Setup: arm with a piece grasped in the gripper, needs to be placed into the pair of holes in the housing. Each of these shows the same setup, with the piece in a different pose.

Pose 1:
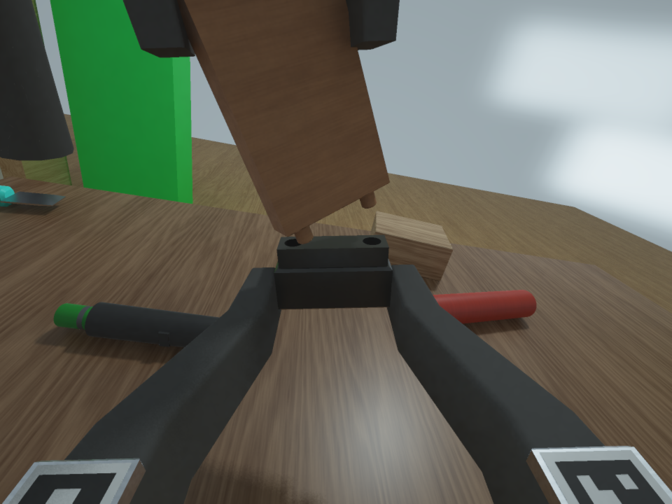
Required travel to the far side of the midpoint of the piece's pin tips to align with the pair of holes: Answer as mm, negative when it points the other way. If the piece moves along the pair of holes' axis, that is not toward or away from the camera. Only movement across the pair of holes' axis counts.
-2.5
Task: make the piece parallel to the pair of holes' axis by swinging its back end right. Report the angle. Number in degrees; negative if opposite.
17
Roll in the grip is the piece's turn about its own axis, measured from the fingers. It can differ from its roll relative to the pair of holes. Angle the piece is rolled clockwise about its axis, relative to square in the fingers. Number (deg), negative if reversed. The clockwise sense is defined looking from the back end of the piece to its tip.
-17
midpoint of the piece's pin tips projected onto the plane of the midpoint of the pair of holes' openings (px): (339, 238)

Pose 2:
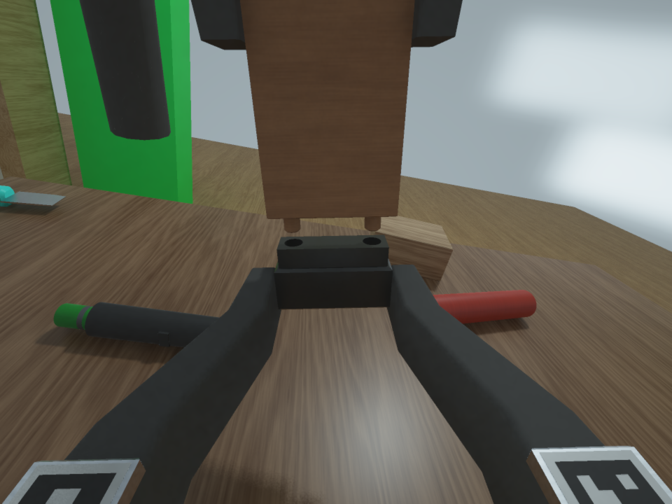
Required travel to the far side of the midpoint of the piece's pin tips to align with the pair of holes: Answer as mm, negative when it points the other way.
0.0
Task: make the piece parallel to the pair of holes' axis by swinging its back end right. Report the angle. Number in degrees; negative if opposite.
0
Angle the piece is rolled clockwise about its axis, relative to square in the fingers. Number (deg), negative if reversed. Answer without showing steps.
0
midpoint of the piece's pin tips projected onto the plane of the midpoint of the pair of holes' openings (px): (332, 241)

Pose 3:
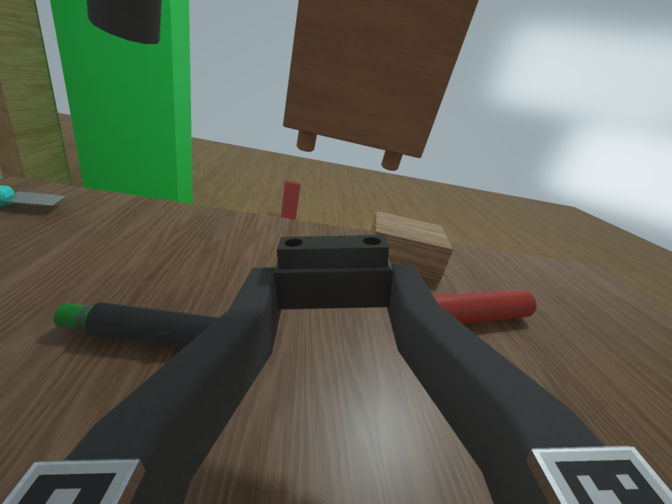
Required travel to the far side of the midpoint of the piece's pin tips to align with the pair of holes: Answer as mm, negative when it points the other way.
-2.7
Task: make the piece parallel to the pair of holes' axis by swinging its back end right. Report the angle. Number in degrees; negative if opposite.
-14
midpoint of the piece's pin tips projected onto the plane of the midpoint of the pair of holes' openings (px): (347, 238)

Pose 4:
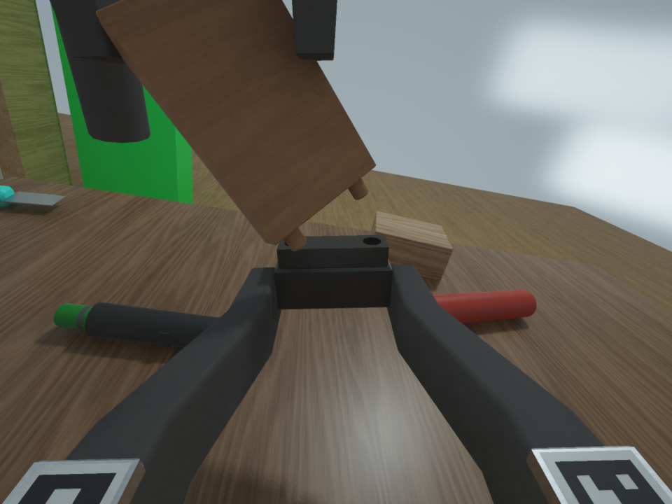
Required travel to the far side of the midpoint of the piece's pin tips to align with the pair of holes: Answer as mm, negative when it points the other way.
4.2
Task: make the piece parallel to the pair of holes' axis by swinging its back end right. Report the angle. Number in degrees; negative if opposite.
32
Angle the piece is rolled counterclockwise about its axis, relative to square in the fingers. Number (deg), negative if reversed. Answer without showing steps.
29
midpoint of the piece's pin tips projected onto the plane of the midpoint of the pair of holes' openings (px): (333, 247)

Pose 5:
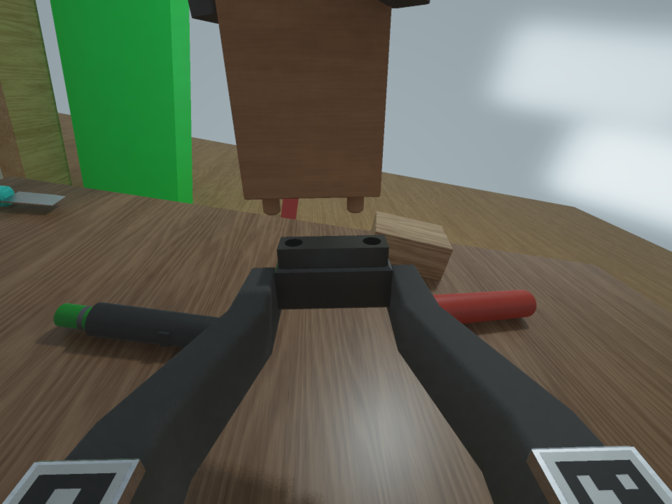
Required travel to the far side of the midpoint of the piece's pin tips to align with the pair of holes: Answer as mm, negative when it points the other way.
0.6
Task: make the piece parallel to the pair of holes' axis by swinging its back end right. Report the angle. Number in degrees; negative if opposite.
0
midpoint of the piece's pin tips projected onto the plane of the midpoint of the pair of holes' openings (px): (315, 243)
